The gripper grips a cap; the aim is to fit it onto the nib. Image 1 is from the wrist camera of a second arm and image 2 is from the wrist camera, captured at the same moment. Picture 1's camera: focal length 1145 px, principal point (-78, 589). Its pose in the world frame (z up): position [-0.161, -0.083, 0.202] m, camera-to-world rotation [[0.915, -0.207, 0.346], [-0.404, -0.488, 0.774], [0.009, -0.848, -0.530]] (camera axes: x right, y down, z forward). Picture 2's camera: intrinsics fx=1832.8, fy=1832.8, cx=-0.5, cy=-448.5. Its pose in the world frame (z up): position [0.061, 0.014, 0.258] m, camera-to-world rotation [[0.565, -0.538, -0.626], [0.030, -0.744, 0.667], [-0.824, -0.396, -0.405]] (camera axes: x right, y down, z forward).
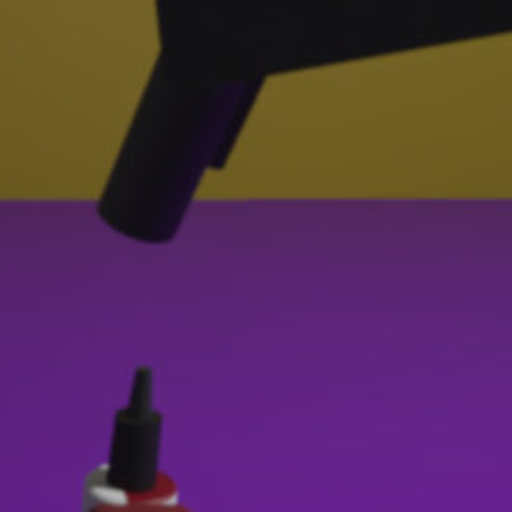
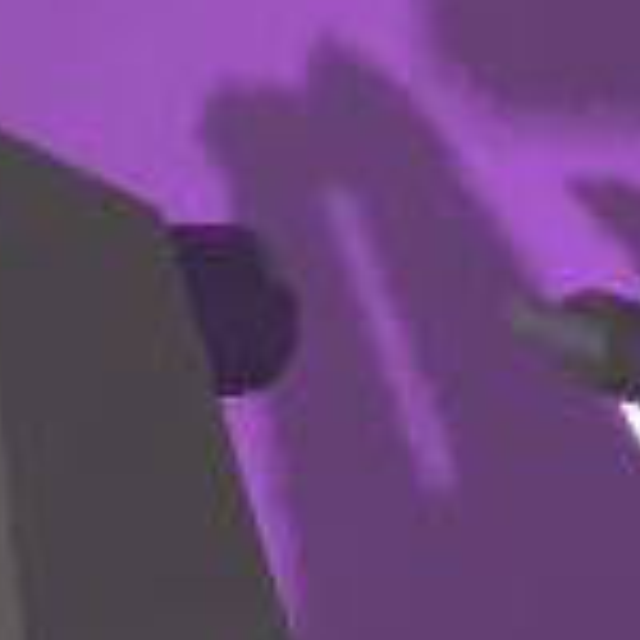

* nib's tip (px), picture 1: (144, 368)
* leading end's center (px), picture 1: (135, 222)
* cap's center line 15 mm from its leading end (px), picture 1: (175, 129)
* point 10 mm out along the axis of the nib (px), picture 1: (150, 312)
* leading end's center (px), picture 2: (235, 307)
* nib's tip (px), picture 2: (519, 315)
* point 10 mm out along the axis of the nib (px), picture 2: (436, 288)
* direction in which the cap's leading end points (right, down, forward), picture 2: [0.70, 0.23, 0.67]
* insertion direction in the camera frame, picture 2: [0.82, 0.40, 0.40]
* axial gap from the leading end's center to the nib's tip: 26.3 mm
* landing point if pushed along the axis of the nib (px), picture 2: (464, 375)
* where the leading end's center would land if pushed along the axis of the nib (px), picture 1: (118, 381)

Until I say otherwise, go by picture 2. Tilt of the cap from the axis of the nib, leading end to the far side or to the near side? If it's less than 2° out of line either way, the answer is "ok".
far side

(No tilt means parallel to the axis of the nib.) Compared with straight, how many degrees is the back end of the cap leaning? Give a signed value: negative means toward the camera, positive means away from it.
-16°

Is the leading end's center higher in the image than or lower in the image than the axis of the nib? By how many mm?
lower, 6.2 mm

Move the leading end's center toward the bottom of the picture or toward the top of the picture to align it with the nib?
up

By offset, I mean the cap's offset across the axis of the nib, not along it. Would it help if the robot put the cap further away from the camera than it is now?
No

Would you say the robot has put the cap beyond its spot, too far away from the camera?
Yes

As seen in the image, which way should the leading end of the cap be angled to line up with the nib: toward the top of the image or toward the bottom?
bottom

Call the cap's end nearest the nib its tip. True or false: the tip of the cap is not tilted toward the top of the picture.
False

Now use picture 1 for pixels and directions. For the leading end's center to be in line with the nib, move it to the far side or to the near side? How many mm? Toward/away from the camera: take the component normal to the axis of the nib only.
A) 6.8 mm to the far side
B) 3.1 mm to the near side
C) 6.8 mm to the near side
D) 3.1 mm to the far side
A

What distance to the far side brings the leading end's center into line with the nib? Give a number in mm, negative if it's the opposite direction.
6.8
